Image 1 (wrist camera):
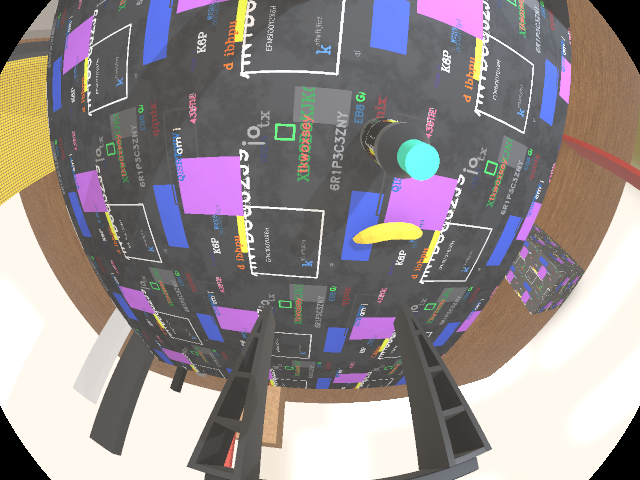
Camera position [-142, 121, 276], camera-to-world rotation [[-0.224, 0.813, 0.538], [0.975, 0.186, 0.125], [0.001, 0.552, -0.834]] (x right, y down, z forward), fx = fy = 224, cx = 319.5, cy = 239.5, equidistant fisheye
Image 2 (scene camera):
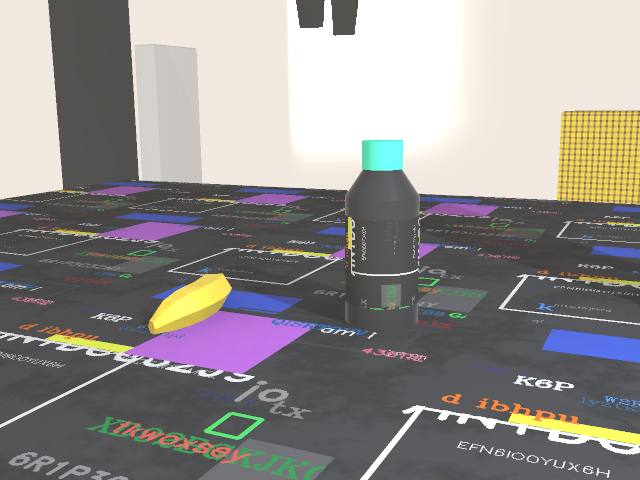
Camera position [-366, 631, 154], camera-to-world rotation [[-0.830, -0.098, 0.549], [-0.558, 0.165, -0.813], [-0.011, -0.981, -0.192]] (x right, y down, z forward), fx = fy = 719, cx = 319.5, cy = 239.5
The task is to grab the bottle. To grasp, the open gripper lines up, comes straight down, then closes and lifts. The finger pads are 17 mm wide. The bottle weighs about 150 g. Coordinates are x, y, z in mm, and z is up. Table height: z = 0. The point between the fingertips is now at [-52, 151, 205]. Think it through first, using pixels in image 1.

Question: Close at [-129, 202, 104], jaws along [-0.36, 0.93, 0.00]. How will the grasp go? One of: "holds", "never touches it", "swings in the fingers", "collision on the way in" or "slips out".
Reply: Open fingertips: [375, 156] and [448, 153]
Their height above the table: 104 mm
Way in: clear.
The fingers overlap it by 22 mm from their tips.
Width at the pads: 29 mm
Once gripped, the pads press on it about 15° from head-on.
Weight: about 150 g
Center of mass: [393, 144], 1 mm horizontally from the middle of where it's gripped
The pads can hold that.
Answer: holds
